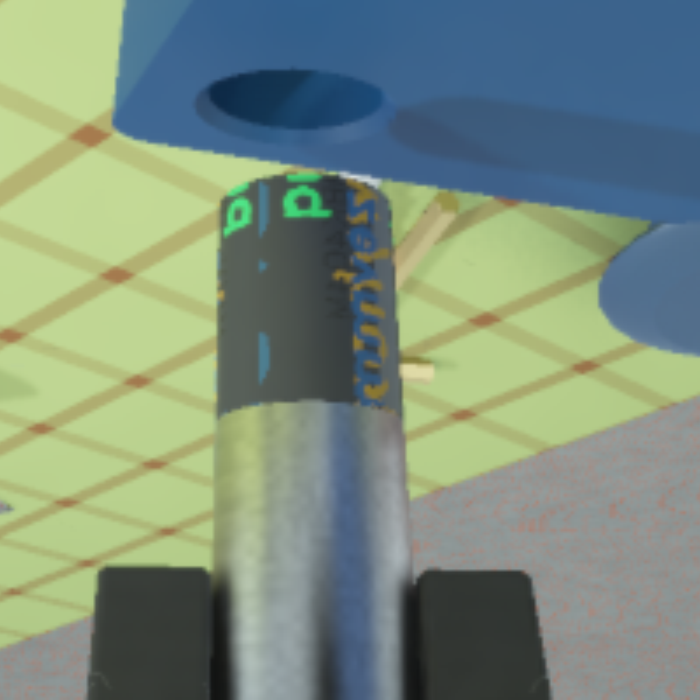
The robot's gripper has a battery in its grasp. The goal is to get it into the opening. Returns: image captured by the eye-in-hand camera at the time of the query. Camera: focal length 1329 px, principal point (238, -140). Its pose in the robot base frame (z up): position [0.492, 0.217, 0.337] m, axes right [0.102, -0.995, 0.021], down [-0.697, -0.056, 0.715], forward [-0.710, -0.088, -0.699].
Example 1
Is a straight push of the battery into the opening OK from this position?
Not yet. Tilt the battery's tail end 2° left and 4° to the far side, pivoting on its tip. Shift the battery 1.3 mm left and 2.9 mm to the far side. Then push it straight in.
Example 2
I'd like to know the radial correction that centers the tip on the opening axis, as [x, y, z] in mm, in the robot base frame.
[-2.9, 0.9, -0.7]
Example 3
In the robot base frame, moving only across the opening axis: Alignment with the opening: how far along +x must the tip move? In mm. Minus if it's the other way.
-2.9
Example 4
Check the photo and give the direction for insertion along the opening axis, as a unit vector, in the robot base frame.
[0.21, -0.05, -0.98]
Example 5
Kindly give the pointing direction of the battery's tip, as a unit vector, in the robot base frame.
[0.14, -0.02, -0.99]
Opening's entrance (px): (295, 109)
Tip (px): (304, 204)
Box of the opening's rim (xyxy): [208, 74, 383, 141]
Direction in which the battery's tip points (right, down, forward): [0.01, -0.80, 0.59]
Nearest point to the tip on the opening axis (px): (292, 212)
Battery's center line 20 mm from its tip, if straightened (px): (300, 404)
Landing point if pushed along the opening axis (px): (306, 100)
